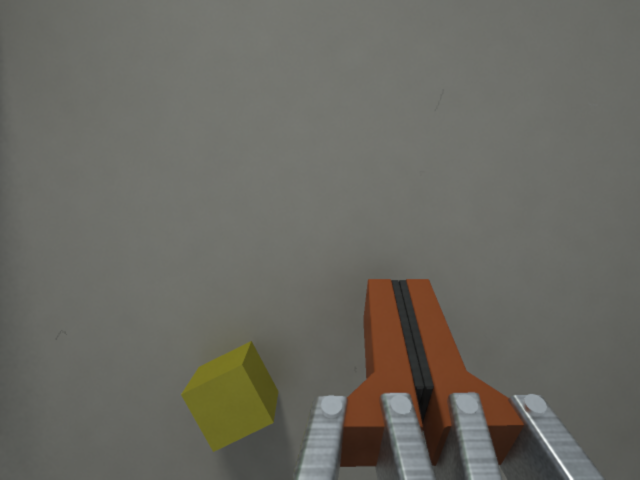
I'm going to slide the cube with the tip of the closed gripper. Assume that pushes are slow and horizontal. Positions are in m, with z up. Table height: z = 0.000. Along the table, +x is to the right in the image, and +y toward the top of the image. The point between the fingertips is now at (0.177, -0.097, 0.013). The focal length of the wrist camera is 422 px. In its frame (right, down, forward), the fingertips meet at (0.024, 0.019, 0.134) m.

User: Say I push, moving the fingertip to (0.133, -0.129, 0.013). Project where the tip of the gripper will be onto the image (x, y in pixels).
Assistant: (258, 396)

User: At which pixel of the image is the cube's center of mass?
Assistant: (233, 392)

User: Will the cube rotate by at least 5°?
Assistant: Yes
